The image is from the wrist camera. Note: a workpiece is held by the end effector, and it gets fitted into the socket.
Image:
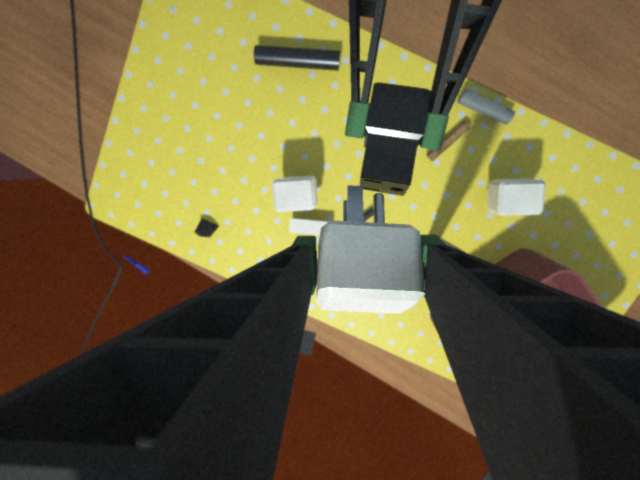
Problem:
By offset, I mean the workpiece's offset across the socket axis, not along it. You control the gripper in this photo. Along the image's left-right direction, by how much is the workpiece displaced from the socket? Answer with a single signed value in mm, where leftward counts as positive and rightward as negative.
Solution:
+7.3 mm
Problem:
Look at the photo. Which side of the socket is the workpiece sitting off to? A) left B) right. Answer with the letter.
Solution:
A
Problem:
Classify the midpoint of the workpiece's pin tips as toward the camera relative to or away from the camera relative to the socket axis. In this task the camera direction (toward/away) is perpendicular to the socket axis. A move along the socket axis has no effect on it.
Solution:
Toward
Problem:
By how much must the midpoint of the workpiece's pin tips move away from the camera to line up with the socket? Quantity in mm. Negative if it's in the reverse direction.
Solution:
5.0
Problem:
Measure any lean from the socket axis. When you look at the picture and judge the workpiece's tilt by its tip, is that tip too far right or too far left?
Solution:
The tip is too far left.
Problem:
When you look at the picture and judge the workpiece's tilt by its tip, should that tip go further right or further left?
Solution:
The tip should go further right.
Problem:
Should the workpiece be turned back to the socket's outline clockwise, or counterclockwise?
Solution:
counterclockwise
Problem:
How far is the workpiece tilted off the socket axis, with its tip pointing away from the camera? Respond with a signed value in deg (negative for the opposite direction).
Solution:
14
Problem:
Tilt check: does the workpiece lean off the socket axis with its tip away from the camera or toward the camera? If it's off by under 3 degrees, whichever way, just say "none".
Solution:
Away
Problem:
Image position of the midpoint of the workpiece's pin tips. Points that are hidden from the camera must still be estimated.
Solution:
(364, 194)
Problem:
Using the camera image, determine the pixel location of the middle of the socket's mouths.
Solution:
(383, 187)
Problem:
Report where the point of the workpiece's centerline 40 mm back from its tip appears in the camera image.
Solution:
(366, 286)
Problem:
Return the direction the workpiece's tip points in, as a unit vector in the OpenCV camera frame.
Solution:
[0.03, -0.93, 0.37]
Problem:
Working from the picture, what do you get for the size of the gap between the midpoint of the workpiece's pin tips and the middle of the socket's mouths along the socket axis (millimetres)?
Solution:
5.7 mm
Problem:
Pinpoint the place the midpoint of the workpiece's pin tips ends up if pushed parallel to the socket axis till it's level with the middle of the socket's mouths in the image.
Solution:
(367, 181)
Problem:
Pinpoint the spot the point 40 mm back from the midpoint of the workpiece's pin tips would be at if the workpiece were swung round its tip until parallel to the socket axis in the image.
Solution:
(347, 287)
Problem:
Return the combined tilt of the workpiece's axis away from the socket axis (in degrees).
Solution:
18 degrees
